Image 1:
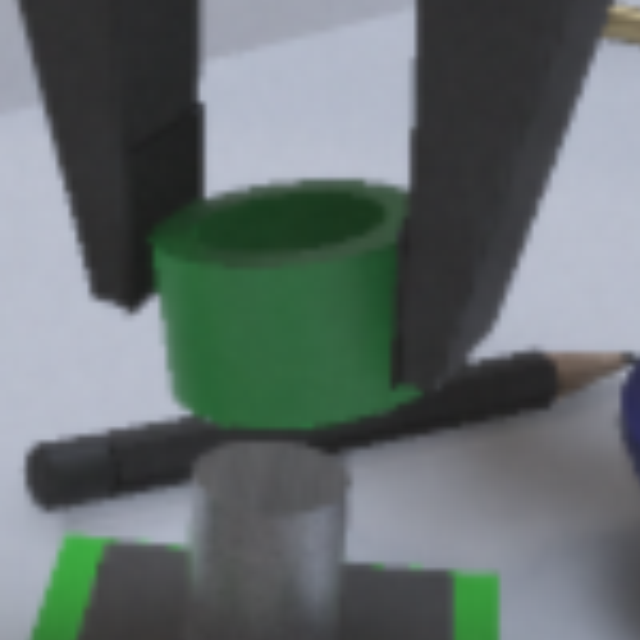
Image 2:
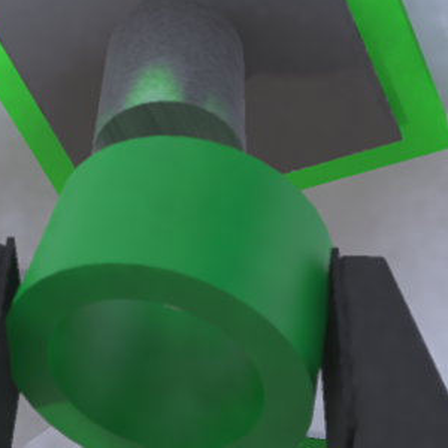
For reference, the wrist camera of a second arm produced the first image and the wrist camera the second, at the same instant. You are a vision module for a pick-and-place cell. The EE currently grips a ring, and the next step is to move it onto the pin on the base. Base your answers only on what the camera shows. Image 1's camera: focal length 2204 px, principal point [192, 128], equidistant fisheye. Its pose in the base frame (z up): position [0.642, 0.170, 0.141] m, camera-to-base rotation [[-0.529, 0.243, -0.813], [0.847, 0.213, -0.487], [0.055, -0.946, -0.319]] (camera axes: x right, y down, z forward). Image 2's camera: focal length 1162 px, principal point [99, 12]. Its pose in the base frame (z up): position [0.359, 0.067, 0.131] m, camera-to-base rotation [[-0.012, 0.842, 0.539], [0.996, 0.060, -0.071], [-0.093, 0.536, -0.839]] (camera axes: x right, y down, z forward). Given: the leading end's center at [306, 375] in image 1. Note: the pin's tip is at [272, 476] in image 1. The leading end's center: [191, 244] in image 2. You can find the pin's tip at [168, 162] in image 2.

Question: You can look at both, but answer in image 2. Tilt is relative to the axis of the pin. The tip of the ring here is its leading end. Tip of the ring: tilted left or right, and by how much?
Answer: Right by 10°
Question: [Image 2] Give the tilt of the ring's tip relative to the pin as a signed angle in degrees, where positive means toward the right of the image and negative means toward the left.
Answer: +10°
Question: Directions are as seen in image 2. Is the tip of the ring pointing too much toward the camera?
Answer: Yes
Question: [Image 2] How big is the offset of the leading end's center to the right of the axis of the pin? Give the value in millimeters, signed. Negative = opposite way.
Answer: 3.1
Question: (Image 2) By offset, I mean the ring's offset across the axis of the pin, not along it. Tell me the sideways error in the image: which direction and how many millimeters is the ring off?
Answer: Right, 3.1 mm
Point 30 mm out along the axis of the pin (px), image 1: [291, 229]
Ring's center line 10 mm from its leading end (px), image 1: [297, 290]
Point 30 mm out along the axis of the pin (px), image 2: [154, 367]
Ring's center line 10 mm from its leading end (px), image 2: [171, 315]
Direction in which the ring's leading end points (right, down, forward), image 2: [0.26, -0.55, 0.80]
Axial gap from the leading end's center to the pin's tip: 13.4 mm
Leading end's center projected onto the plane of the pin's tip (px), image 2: [194, 163]
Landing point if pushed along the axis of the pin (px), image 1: [297, 483]
